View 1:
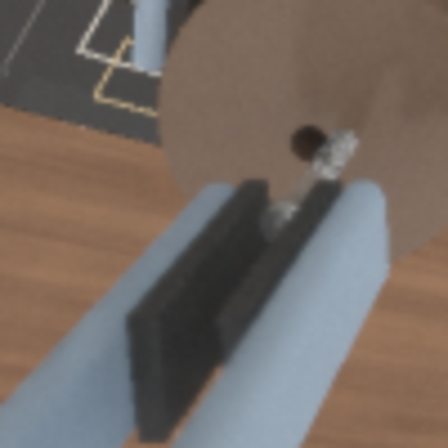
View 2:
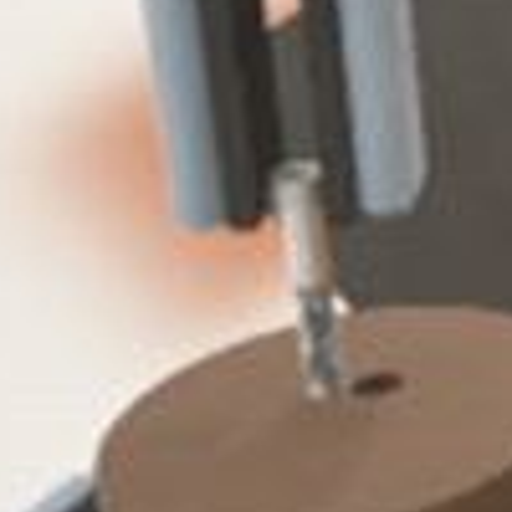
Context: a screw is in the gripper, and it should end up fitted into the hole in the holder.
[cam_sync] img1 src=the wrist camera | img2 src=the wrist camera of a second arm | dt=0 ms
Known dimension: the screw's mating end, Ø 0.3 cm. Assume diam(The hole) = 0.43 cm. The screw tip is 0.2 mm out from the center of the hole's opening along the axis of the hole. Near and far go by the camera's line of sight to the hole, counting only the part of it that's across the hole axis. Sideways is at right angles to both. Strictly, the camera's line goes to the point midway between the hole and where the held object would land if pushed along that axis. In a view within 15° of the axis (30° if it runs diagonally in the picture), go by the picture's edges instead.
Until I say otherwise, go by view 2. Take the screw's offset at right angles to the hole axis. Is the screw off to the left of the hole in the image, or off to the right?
It's off to the left.
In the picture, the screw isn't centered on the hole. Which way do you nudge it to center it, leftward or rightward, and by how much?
Rightward, 3.7 mm
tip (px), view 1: (342, 141)
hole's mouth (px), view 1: (309, 143)
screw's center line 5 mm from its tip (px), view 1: (328, 162)
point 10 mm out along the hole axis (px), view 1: (274, 186)
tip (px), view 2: (328, 389)
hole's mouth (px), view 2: (377, 384)
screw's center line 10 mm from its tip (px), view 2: (311, 276)
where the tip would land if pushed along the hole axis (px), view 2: (328, 391)
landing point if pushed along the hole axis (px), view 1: (343, 141)
